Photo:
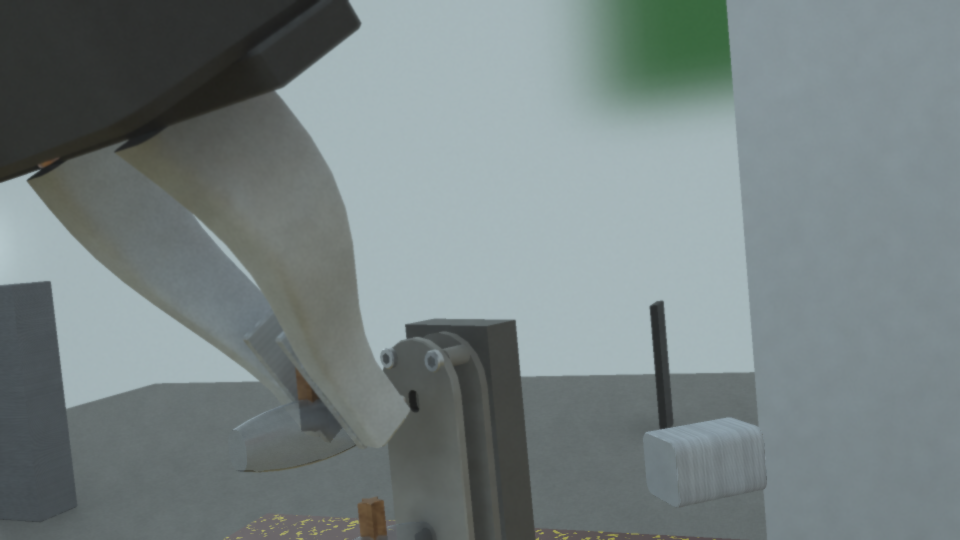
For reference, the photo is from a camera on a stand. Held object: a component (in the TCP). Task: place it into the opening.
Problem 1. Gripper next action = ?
It's lined up and straight, so guide it straight in.
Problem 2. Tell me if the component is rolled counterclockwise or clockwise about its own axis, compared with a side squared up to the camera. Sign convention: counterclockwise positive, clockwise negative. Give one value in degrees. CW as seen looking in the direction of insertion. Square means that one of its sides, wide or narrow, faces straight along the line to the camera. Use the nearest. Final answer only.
-15
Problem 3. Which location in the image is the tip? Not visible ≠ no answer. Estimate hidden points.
(402, 404)
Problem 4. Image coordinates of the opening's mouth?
(414, 401)
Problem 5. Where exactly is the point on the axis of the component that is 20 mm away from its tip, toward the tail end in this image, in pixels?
(340, 422)
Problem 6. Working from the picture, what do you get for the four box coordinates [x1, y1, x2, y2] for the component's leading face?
[398, 395, 406, 414]
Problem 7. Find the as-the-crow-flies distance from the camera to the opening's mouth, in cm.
21.9 cm
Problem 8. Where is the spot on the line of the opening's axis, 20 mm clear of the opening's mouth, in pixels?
(353, 418)
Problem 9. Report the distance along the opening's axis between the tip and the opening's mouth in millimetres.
4.1 mm
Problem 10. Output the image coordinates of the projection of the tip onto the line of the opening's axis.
(402, 404)
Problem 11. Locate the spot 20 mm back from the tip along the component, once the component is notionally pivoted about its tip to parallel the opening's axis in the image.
(340, 422)
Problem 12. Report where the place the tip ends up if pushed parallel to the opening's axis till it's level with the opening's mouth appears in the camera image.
(414, 401)
